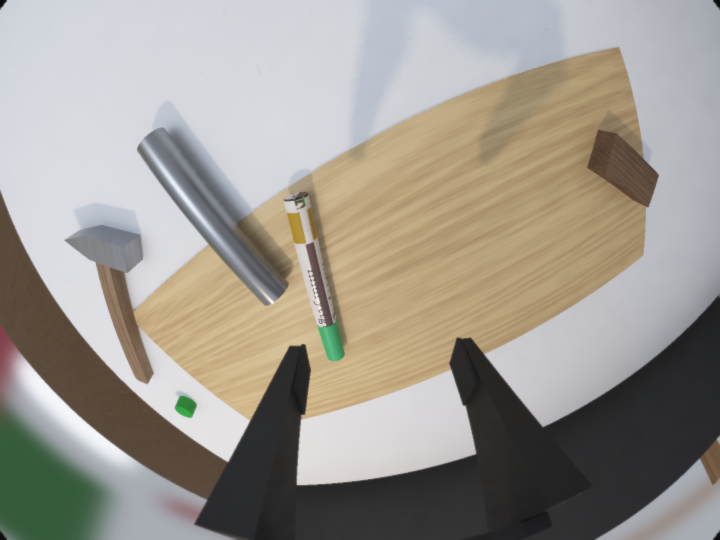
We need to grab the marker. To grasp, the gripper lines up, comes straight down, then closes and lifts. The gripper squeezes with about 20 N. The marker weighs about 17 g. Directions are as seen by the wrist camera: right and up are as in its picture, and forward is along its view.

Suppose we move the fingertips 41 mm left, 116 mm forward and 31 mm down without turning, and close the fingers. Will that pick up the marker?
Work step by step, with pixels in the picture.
Open fingertips: (287, 348) and (361, 348)
Their height above the table: 5 mm
Way in: clear.
The fingers overlap it by 11 mm from their tips.
Width at the pads: 16 mm
Once gripped, the pads press on it head-on.
Weight: about 17 g
Center of mass: (318, 289), 65 mm horizontally from the middle of where it's gripped
The pads can hold that.
Answer: Yes.

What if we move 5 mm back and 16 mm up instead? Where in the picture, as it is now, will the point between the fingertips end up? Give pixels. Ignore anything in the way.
(383, 322)

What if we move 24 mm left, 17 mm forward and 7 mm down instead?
(331, 359)

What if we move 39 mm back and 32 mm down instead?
(387, 470)

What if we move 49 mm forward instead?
(375, 331)

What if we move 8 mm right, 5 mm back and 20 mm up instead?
(403, 313)

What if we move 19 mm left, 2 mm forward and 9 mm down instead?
(340, 373)

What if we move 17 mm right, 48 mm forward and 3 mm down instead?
(403, 335)

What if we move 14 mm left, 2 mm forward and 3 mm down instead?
(350, 361)
